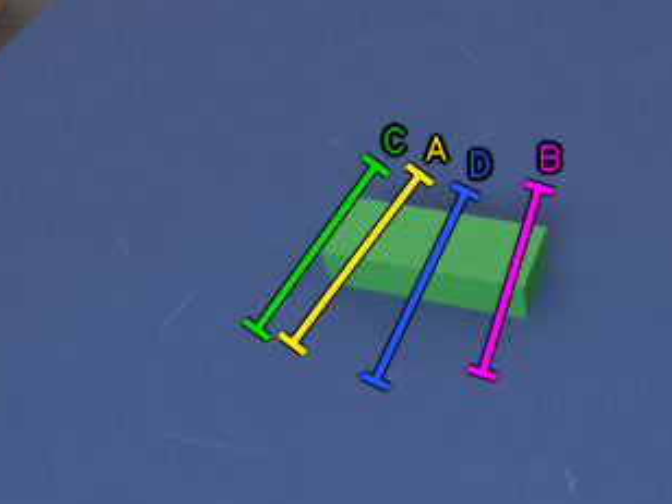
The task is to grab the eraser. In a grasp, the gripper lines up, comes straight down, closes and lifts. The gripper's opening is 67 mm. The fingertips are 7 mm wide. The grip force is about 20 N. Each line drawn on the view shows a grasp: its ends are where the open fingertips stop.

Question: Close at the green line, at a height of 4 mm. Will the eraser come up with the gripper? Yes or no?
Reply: No
